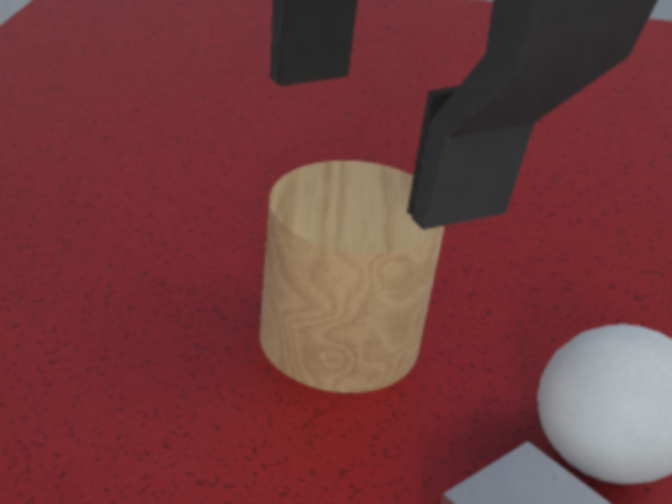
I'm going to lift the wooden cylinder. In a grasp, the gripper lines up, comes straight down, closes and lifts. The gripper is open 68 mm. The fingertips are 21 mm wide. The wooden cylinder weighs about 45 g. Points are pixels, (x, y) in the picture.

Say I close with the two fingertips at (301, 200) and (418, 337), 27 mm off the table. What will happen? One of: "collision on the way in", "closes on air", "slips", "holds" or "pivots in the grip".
holds
